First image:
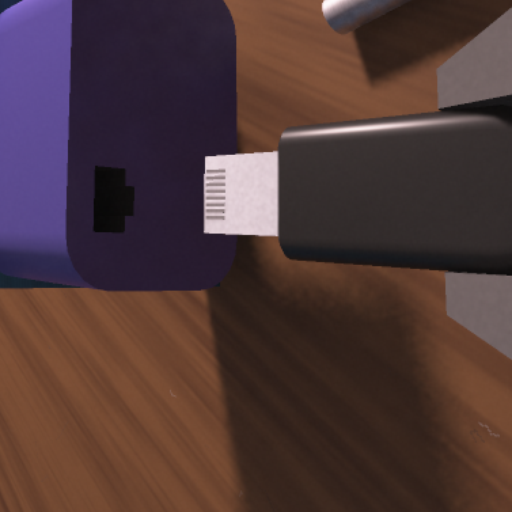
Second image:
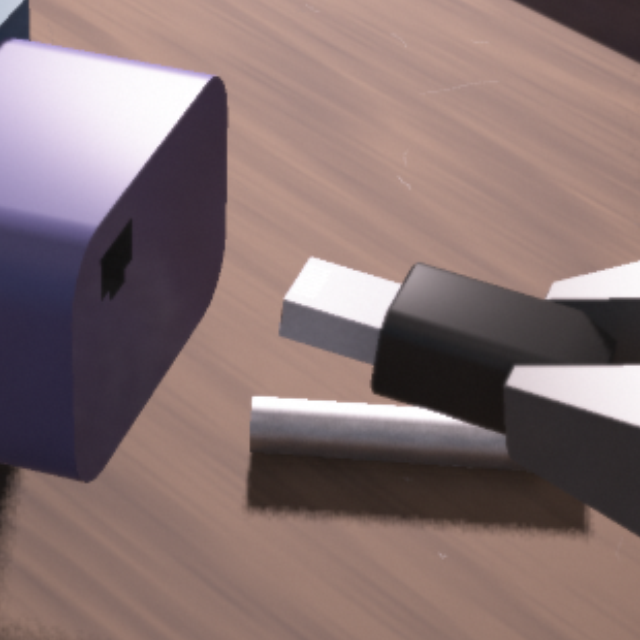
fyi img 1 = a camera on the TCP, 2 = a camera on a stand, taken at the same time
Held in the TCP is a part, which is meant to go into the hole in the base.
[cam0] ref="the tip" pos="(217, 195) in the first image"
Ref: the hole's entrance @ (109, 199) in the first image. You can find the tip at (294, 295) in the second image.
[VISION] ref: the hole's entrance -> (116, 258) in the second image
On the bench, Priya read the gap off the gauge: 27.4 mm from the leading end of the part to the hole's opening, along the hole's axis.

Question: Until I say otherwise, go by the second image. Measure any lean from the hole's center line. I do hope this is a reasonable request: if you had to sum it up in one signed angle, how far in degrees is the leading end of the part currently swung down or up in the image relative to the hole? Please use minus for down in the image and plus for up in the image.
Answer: +5°
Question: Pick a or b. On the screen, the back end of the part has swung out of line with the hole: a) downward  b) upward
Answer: a
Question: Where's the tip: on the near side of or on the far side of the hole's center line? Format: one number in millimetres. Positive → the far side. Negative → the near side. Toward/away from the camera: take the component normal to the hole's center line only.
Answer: -0.1
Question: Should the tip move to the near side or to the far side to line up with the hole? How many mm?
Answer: 0.1 mm to the far side
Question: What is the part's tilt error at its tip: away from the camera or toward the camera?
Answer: The tip is off by 3° toward the camera.
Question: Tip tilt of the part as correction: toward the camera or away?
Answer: As correction, the tip should be tilted 3° away from the camera.
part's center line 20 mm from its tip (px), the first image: (342, 194)
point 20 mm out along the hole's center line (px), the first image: (184, 196)
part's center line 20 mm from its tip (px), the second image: (425, 336)
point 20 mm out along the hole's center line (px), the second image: (245, 285)
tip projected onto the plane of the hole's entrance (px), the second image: (116, 258)
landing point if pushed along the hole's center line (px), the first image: (109, 200)
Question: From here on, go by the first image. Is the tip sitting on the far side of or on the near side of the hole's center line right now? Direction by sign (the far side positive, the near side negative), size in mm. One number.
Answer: -0.1
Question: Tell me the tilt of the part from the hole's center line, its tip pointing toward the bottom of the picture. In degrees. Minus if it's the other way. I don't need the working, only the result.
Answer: -1
